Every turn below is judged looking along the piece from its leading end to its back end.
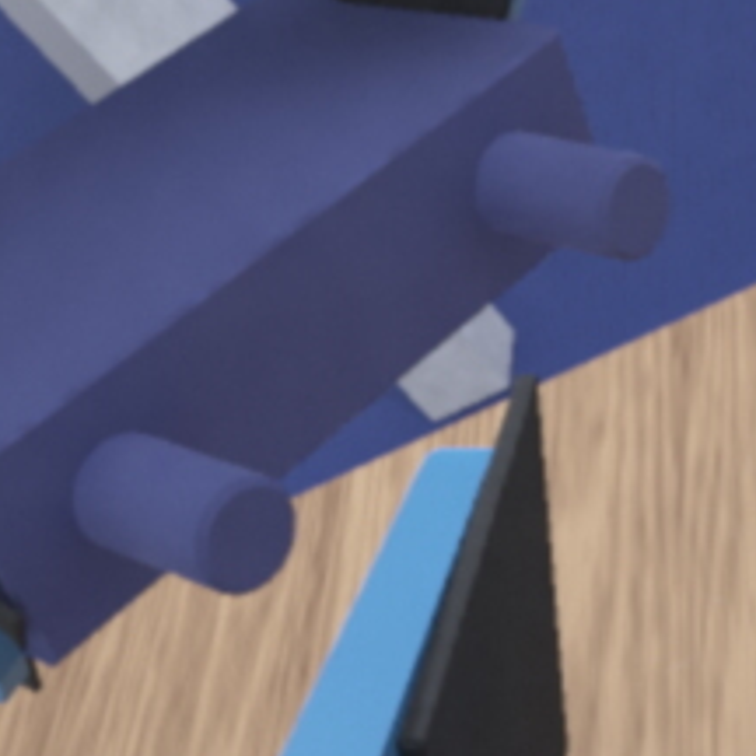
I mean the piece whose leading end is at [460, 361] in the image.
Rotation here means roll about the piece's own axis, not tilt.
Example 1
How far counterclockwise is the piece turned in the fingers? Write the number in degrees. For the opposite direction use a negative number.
-15

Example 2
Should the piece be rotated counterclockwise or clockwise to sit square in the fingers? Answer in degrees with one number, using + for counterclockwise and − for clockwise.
15
